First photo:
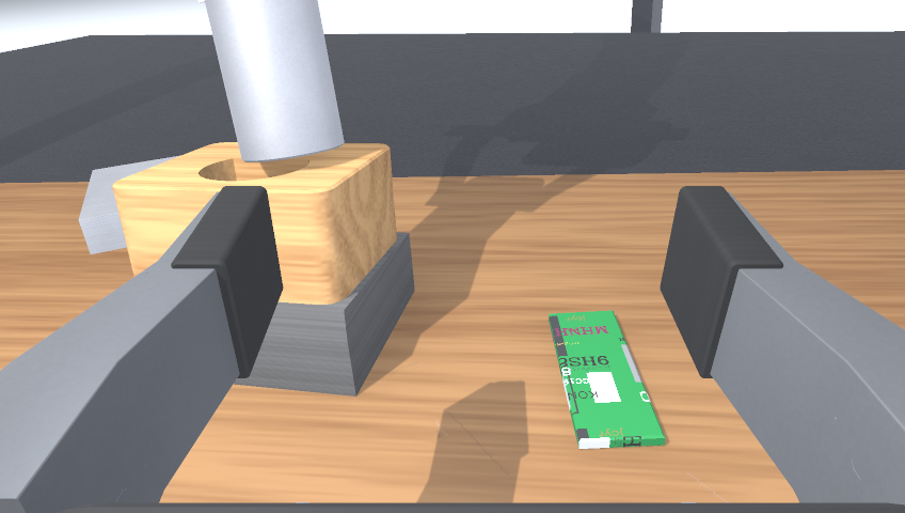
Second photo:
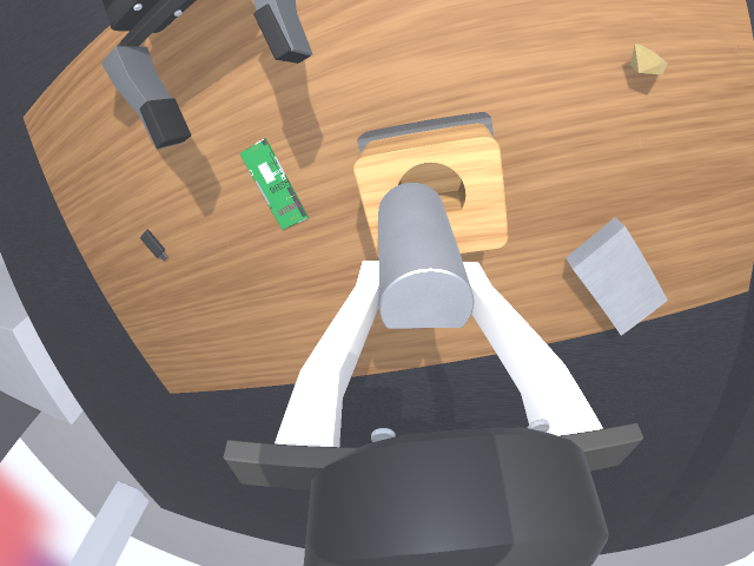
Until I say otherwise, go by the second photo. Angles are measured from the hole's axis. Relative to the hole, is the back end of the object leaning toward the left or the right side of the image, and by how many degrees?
Toward the right side, 7 degrees
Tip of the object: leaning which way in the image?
Left
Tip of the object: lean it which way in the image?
Right
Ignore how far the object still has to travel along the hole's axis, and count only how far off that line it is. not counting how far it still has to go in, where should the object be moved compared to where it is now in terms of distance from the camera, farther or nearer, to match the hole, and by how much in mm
nearer, 9.2 mm
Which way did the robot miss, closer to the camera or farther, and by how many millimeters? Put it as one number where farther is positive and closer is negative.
+9.2 mm
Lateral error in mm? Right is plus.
-10.1 mm
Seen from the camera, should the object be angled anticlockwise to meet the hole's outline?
Yes
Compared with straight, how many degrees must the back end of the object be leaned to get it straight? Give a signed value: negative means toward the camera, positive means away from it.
-2°
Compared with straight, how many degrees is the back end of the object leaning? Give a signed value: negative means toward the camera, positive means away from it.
+2°
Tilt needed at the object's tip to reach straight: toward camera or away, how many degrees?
Away, 2°
